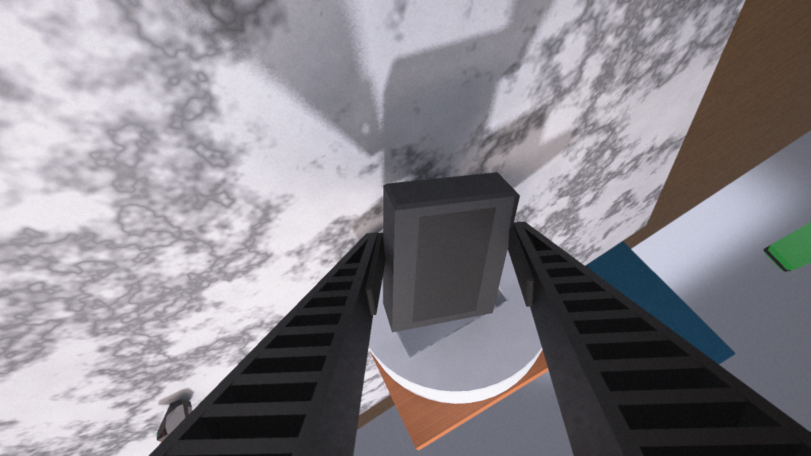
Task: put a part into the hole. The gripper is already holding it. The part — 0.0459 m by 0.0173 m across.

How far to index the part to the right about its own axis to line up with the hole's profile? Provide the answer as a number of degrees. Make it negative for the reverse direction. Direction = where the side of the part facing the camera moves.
11
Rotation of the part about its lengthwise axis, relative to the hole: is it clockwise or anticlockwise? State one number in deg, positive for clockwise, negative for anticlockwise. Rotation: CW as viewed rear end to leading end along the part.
11
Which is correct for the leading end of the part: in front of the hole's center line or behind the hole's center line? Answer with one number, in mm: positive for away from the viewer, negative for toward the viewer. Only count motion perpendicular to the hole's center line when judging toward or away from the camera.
-4.8
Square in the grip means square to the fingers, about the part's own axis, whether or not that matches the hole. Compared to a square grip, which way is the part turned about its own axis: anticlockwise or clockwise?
anticlockwise
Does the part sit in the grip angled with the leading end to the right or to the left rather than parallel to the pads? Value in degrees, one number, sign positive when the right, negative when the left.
-9
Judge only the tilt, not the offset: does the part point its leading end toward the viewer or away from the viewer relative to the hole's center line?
toward
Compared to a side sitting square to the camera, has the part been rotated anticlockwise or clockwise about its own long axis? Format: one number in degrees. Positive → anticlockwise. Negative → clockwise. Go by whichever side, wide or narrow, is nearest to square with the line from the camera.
24
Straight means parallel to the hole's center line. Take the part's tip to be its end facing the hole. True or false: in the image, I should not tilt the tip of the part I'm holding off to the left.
True
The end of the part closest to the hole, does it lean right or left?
It leans left.
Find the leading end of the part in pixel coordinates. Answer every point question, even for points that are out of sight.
[437, 309]
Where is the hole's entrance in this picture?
[447, 306]
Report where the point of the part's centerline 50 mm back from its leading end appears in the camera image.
[447, 217]
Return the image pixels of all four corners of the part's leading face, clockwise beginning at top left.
[386, 306], [475, 290], [488, 313], [394, 331]
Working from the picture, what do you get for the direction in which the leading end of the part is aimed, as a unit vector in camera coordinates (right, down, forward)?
[-0.03, 0.81, 0.58]
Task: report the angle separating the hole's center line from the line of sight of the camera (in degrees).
21°
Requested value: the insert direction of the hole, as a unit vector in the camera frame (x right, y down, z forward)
[0.12, 0.52, 0.84]
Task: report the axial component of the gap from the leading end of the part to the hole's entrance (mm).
9.5 mm
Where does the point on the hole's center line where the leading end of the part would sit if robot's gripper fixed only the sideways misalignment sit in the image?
[446, 298]
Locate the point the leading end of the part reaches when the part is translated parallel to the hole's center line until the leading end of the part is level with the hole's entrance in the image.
[438, 317]
